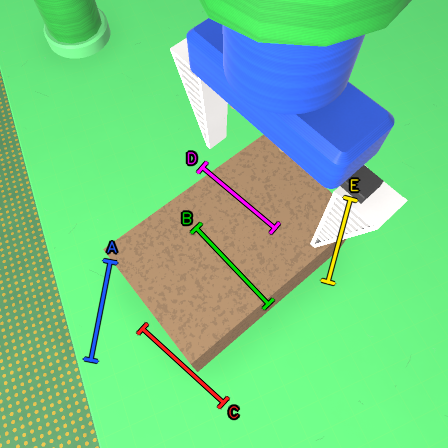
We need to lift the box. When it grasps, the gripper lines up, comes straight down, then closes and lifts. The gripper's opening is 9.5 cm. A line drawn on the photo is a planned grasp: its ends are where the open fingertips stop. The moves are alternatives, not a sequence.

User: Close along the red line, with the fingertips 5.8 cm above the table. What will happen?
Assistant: It slips out as the fingers close.

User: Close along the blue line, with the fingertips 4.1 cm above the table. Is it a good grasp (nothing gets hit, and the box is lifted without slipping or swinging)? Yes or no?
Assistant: No

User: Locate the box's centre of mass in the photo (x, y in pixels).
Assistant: (232, 249)
